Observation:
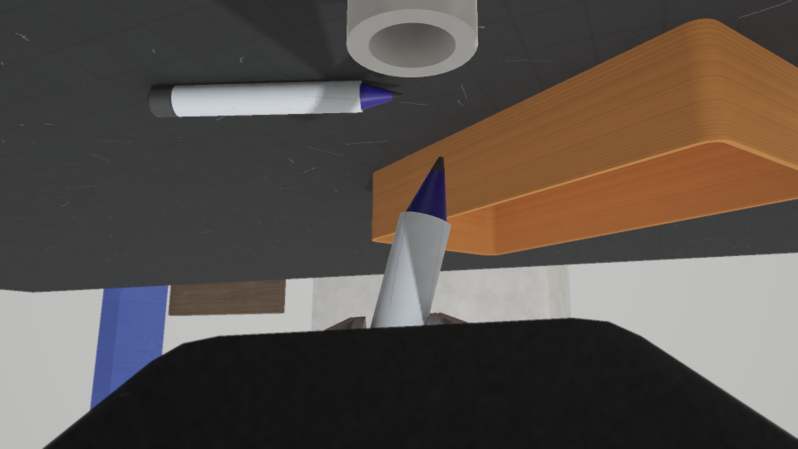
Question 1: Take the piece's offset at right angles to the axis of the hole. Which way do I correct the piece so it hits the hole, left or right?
left

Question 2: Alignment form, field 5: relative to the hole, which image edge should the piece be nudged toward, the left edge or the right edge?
Left edge

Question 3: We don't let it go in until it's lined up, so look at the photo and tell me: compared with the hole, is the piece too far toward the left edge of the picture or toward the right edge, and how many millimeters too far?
Toward the right edge, 6.9 mm

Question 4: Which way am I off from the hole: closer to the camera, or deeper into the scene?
Deeper into the scene.

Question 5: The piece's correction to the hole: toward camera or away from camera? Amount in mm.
Toward camera, 40.5 mm.

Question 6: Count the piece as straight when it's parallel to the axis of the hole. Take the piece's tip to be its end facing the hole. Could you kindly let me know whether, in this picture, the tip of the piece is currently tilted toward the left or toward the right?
The tip is tilted toward the right.

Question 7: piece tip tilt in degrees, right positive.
14
